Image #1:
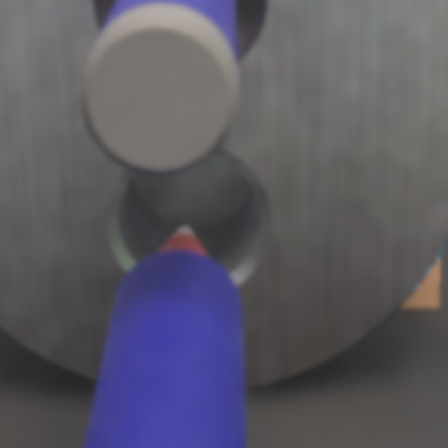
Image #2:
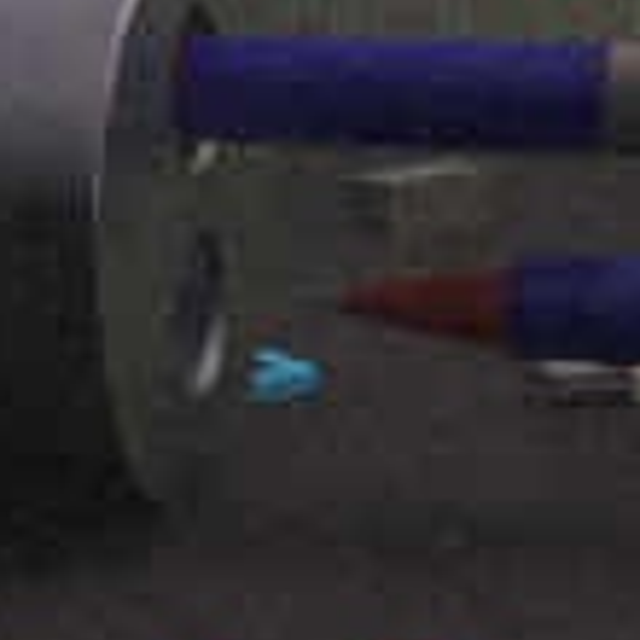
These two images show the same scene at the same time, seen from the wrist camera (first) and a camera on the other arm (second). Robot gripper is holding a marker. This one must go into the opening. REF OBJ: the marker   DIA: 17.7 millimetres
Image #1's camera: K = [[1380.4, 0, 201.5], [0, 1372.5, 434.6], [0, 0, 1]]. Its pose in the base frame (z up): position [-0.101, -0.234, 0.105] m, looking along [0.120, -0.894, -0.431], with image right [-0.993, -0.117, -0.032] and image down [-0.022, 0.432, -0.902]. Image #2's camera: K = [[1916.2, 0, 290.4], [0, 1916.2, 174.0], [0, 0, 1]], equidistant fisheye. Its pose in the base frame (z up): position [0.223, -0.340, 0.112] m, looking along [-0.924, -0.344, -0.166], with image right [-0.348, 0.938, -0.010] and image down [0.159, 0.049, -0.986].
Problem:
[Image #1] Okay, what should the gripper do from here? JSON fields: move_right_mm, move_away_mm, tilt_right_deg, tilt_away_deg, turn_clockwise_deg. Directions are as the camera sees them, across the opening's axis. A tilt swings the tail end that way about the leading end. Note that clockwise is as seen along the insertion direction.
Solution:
{"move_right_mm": 0.5, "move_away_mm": 3.5, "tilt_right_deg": 0, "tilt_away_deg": 0, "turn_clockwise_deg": 0}
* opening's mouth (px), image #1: (188, 222)
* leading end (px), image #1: (184, 231)
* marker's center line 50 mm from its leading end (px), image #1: (175, 344)
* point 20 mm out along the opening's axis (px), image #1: (185, 258)
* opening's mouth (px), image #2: (201, 312)
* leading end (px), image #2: (294, 297)
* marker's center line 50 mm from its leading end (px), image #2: (591, 310)
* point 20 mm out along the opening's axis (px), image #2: (315, 318)
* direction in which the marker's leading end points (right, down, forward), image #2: [-0.97, -0.03, 0.25]
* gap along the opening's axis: 16.4 mm
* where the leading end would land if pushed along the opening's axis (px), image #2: (200, 292)
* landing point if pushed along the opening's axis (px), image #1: (187, 203)

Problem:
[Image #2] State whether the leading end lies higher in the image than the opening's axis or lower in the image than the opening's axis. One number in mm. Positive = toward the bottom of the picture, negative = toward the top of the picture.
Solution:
-3.4

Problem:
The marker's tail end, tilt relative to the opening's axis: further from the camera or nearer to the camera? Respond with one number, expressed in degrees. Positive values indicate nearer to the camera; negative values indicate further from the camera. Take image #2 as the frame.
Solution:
0
